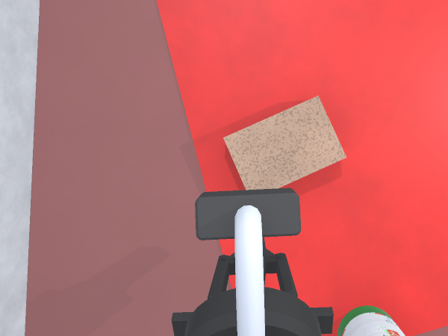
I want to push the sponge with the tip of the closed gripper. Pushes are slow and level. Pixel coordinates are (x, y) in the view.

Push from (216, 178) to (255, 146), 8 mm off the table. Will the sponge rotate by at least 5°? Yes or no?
Yes
